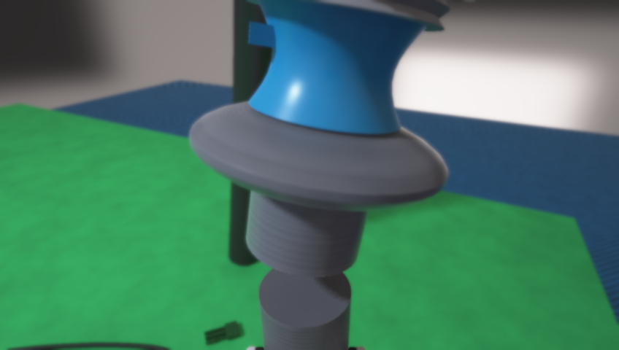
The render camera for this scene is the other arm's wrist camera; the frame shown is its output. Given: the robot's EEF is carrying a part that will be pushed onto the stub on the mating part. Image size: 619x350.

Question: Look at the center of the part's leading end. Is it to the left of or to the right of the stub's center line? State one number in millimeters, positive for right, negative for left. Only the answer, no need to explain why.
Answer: 0
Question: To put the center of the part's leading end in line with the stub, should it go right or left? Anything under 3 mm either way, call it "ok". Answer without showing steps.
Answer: ok
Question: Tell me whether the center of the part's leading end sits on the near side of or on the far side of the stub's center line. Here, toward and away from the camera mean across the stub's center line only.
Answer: far side
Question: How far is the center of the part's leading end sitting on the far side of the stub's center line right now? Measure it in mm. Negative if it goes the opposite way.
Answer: 3
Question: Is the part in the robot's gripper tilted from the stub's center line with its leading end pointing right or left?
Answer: left
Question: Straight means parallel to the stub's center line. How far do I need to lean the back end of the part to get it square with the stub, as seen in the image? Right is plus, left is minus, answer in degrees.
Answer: -10°
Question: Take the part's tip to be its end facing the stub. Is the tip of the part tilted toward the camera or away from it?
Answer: toward
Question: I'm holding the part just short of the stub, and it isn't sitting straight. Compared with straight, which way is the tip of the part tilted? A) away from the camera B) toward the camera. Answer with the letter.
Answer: B
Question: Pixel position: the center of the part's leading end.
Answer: (302, 242)
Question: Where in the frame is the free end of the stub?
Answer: (305, 288)
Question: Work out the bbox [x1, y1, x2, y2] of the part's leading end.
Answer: [246, 214, 357, 278]
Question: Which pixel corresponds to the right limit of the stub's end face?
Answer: (350, 287)
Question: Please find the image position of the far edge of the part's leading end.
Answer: (301, 215)
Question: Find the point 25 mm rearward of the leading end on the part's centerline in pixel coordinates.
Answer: (318, 151)
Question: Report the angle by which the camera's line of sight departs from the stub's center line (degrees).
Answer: 45
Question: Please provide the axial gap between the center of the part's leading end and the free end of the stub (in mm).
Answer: 14
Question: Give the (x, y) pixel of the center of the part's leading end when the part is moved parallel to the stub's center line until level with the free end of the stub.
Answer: (303, 281)
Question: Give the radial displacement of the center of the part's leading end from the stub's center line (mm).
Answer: 3
